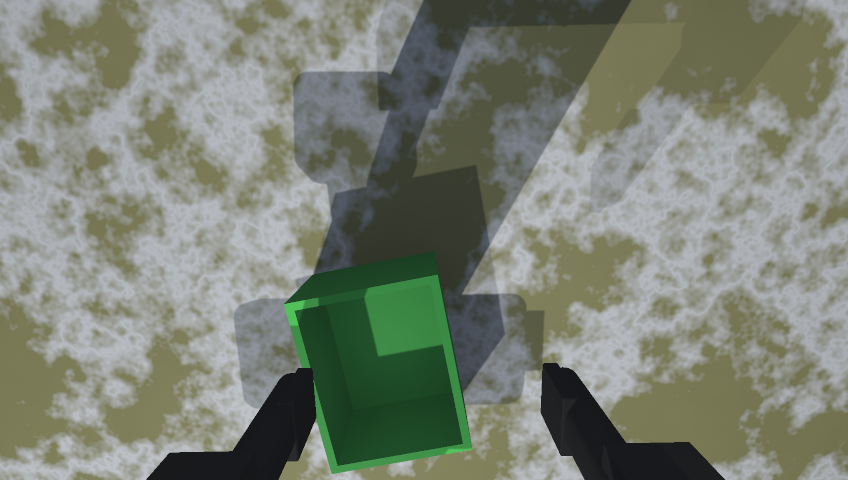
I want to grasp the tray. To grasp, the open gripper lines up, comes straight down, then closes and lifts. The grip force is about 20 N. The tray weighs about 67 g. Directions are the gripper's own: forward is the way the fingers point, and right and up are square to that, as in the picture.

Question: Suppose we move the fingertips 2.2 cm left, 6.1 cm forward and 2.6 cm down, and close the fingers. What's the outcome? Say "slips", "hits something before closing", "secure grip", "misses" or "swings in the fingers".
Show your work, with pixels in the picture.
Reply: Open fingertips: (307, 373) and (467, 370)
Their height above the table: 1.5 cm
Way in: clear.
The fingers overlap it by 3.3 cm from their tips.
Width at the pads: 7.4 cm
Once gripped, the pads press on it about 10° from head-on.
Weight: about 67 g
Center of mass: (387, 351), 1.5 cm horizontally from the middle of where it's gripped
The pads can hold that.
Answer: secure grip

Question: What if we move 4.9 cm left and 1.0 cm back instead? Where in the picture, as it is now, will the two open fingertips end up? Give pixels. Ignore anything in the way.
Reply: (177, 411) and (418, 406)

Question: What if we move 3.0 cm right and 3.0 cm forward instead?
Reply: (394, 355) and (585, 351)

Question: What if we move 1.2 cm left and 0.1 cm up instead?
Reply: (285, 391) and (512, 386)

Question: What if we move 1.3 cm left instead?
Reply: (281, 393) and (507, 389)
